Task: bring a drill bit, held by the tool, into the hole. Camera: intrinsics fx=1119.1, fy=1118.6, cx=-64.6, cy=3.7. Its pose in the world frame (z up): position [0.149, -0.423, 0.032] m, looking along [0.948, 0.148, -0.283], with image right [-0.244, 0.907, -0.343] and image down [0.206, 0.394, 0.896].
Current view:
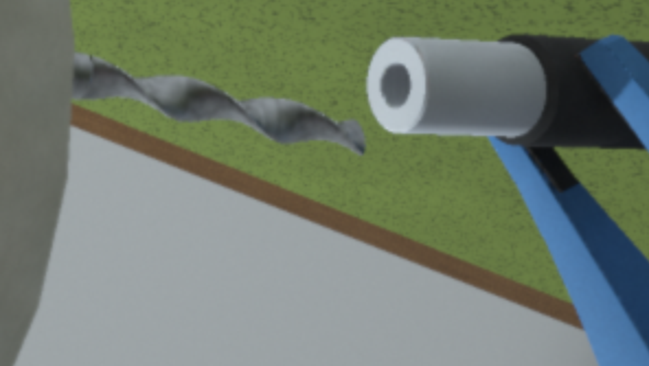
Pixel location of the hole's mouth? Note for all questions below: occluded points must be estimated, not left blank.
(395, 84)
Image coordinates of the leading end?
(357, 137)
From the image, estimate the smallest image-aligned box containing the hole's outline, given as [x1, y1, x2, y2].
[381, 62, 409, 107]
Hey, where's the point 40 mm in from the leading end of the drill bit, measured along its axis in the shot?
(115, 84)
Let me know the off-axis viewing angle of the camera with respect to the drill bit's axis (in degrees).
55 degrees
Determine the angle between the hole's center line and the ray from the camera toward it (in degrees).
54 degrees
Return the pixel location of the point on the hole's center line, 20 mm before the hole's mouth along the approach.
(281, 79)
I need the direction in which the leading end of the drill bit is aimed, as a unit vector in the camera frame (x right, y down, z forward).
[0.95, 0.22, 0.23]
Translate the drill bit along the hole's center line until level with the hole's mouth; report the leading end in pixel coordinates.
(412, 139)
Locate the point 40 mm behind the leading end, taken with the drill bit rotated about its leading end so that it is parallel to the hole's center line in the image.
(110, 129)
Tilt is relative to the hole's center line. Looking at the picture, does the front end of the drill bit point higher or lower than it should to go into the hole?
lower
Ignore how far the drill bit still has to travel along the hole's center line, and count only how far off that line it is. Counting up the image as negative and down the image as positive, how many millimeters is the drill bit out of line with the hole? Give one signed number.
+8.3 mm
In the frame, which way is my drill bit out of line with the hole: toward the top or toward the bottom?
bottom
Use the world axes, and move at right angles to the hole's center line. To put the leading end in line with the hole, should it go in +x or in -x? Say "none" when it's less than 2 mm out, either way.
+x
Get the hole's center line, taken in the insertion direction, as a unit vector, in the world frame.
[0.00, 0.94, -0.35]
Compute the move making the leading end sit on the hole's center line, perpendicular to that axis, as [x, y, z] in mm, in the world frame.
[3.1, -3.1, -8.3]
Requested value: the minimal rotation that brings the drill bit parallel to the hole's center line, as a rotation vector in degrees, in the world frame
[-9, 1, 2]
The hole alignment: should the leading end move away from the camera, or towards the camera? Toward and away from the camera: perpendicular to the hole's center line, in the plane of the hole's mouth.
away
